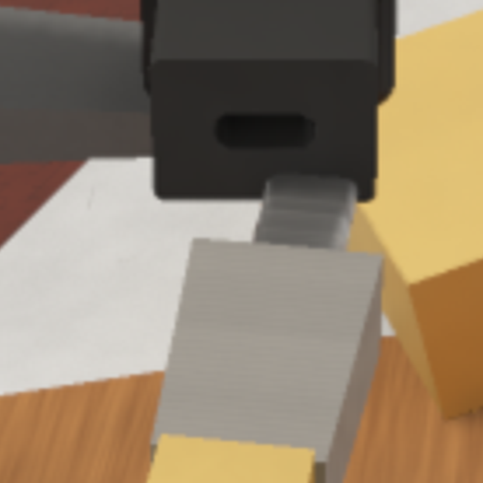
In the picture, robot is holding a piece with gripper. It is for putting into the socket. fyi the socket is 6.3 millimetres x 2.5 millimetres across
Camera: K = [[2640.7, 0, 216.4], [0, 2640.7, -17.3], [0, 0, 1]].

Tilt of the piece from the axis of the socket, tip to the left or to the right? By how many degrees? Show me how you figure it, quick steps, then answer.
Tip at [312, 188]
20 mm back along its center line: [267, 376]
If it were straight, that would be at [311, 379]
The difference has a component of 44.7 px to the left
At about 17.92 px/mm, that's 44.7 / 17.92 = 2.5 mm
Its back end leans asin(2.5 / 20) = 7° that way, so its tip points to the right
Answer: 7 degrees right

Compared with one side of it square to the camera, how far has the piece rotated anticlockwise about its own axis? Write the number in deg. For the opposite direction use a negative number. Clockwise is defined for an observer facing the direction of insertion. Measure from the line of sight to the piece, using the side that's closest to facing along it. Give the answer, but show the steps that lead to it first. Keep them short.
Across its tip, its midline runs from [267, 184] to [358, 192]
Square to the camera, that would run from [268, 177] to [357, 199]
So it's rolled about 11° anticlockwise
Answer: 11

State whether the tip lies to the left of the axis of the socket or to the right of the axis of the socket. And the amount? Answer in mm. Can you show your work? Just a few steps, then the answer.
Tip at [312, 188], socket at [264, 132]
Gap along the axis ≈ 0.5 mm
Pushed straight in, it lands at [313, 183]
Its miss has a component of 49.9 px to the right
Scale that way ≈ 16.05 px/mm
Offset = 49.9 / 16.05 = 3.1 mm
Answer: 3.1 mm right

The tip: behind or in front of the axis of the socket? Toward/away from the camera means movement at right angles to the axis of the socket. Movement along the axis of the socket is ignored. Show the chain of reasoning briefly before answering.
Tip at [312, 188], socket at [264, 132]
Gap along the axis ≈ 0.5 mm
Pushed straight in, it lands at [313, 183]
Its miss has a component of 50.6 px away from the viewer
Scale that way ≈ 13.7 px/mm
Offset = 50.6 / 13.7 = 3.7 mm
Answer: Behind

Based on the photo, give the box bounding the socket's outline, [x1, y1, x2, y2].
[213, 114, 314, 149]

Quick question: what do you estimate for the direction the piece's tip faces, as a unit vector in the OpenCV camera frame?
[0.16, -0.46, 0.87]

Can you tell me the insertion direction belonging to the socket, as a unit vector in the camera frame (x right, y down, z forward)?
[0.04, -0.47, 0.88]

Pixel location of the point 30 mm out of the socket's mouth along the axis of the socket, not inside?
[252, 429]

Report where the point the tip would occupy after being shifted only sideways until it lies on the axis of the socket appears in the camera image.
[264, 136]
